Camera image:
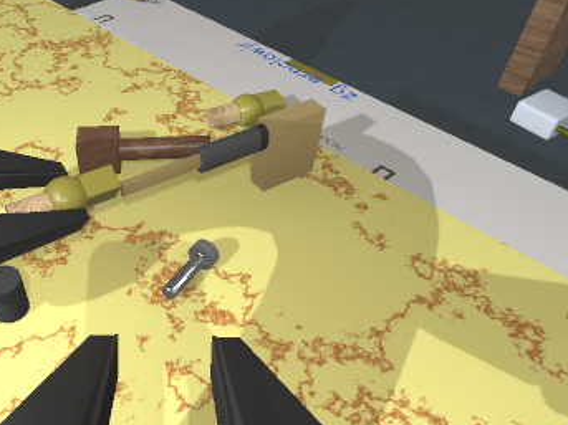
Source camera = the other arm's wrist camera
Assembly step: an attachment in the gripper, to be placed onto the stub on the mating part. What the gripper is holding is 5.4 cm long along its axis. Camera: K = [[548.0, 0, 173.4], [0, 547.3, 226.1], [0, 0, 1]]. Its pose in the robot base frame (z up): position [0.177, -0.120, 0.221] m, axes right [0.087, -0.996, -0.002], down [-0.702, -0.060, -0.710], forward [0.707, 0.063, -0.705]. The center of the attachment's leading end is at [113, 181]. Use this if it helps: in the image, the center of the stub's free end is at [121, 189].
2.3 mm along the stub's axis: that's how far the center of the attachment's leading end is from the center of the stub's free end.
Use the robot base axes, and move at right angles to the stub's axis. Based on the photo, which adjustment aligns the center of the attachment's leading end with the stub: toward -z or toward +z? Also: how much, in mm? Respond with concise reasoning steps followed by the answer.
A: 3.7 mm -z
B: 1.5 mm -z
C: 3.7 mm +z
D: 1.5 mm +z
Move toward the bottom of the picture ≈ 5.5 mm, along [-0.55, -0.39, -0.74]
Move further from the camera ≈ -0.5 mm, along [0.60, 0.43, -0.68]
z: 5.5 × -0.74 + -0.5 × -0.68 = -3.7 mm
Final answer: A
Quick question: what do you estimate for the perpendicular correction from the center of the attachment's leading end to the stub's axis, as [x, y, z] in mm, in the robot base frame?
[-3.4, -2.4, -3.7]
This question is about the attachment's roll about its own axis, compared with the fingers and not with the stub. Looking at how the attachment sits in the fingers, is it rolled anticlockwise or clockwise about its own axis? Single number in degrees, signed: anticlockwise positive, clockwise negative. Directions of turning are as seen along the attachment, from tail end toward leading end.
-11
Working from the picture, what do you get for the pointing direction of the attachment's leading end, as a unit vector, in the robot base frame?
[0.58, -0.82, 0.00]
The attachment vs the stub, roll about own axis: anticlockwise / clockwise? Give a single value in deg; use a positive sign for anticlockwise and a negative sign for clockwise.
-32
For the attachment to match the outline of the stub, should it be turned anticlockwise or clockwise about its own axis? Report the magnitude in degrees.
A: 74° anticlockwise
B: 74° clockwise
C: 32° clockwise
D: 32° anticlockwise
D
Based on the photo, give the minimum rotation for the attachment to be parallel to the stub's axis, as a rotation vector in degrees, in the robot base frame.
[0, 0, 0]
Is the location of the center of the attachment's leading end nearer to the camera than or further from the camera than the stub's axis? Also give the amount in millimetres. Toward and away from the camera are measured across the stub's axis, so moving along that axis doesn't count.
Can't tell exactly from this view: probably between 5.0 mm nearer and 8.0 mm further. A closer look or another angle would help.
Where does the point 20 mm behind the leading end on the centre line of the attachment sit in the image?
[76, 194]
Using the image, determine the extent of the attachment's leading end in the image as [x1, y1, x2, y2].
[105, 163, 121, 197]
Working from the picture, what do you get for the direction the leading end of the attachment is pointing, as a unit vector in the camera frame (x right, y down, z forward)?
[0.86, -0.36, 0.36]
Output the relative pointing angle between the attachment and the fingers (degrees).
29
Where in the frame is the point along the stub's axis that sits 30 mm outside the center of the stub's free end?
[66, 210]
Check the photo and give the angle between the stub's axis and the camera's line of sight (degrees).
73
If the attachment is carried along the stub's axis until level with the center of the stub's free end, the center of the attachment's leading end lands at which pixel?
[117, 179]
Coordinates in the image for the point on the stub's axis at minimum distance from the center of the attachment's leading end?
[117, 191]
